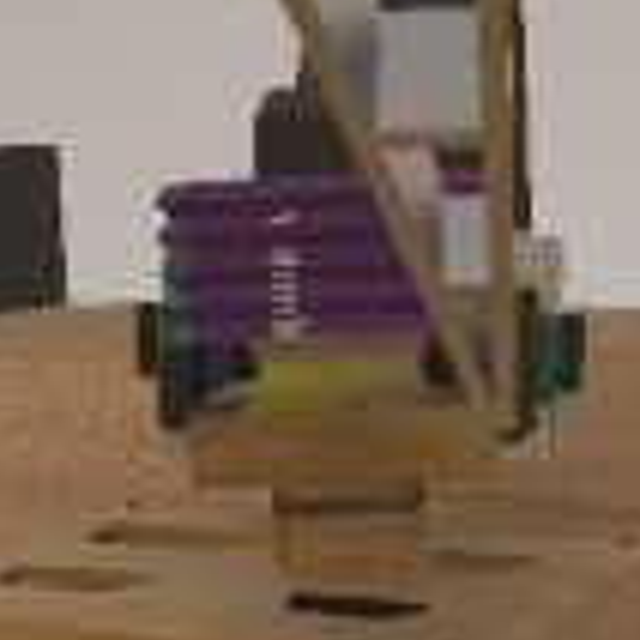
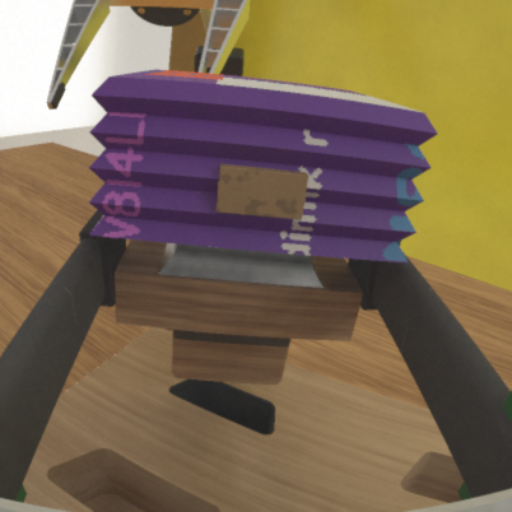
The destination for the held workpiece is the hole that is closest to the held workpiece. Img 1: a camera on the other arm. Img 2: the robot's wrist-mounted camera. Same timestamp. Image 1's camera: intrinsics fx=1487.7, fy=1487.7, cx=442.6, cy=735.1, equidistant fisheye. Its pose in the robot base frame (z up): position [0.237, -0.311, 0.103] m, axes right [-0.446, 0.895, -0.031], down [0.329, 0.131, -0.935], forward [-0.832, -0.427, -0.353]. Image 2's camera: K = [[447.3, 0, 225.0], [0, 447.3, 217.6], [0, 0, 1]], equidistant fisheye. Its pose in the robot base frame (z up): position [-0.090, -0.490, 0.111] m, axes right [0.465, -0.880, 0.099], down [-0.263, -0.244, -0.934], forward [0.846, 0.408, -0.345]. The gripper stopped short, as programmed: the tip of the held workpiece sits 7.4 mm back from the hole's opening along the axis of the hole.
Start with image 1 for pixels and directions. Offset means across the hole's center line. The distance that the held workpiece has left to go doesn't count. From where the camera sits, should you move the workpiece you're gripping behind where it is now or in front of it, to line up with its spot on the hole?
Behind
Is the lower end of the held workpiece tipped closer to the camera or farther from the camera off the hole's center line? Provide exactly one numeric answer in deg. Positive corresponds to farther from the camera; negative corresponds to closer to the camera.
0.1
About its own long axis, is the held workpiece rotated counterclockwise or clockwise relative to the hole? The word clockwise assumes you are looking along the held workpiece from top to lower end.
Counterclockwise
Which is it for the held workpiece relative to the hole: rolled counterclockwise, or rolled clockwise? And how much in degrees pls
27.8° counterclockwise
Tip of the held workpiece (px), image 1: [351, 576]
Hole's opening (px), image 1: [349, 606]
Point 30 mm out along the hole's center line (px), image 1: [341, 456]
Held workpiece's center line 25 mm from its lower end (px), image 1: [345, 447]
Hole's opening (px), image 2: [226, 400]
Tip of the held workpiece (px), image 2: [226, 370]
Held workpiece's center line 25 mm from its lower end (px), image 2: [236, 293]
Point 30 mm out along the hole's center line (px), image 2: [239, 311]
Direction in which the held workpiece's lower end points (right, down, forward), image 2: [-0.10, 0.93, 0.34]
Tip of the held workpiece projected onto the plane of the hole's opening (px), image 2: [223, 389]
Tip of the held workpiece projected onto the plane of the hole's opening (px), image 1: [352, 612]
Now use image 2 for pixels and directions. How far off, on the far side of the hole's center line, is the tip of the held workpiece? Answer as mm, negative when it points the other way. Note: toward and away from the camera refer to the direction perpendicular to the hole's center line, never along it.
4.7
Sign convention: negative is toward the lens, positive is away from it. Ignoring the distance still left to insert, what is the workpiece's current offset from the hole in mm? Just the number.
4.7
